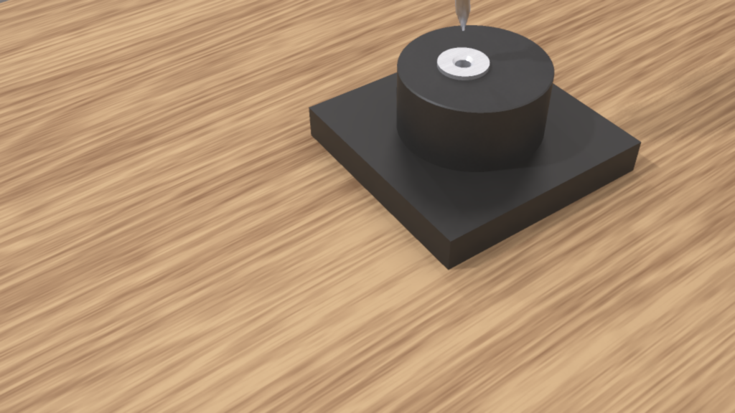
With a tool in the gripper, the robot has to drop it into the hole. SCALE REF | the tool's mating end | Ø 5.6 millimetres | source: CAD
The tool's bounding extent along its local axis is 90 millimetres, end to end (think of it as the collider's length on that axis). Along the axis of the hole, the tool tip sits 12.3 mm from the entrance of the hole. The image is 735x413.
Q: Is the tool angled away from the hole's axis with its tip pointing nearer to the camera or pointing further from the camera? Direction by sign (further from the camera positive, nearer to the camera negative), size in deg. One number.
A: 2
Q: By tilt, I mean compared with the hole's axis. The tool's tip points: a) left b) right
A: b
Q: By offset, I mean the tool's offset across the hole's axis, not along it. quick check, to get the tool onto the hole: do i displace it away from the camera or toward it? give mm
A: toward the camera, 2.8 mm
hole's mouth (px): [463, 61]
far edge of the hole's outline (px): [463, 57]
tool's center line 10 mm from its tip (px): [462, 7]
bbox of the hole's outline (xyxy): [455, 57, 471, 66]
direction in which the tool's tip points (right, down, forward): [0.11, 0.71, 0.70]
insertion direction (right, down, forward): [0.01, 0.73, 0.69]
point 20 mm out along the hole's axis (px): [467, 15]
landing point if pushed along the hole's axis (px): [461, 57]
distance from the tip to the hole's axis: 2.9 mm
